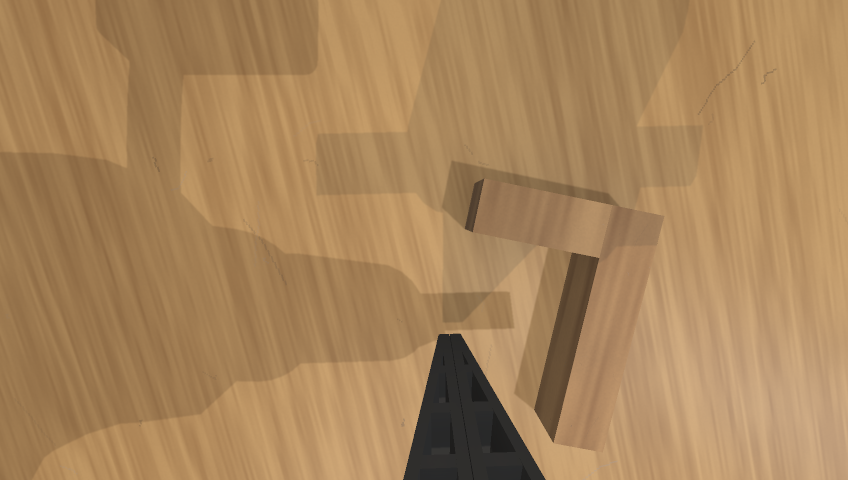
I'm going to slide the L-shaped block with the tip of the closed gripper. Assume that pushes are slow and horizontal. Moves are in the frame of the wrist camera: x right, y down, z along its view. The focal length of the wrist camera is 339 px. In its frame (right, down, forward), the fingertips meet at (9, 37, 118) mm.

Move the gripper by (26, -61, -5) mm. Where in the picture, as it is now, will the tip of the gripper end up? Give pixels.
(527, 168)

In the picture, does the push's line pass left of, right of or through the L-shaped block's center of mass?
Left of it

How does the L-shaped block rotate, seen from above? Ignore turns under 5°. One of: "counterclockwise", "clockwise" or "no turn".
clockwise

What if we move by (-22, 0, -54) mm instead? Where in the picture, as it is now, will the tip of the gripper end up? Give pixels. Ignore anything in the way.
(352, 435)

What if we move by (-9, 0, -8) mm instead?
(424, 352)
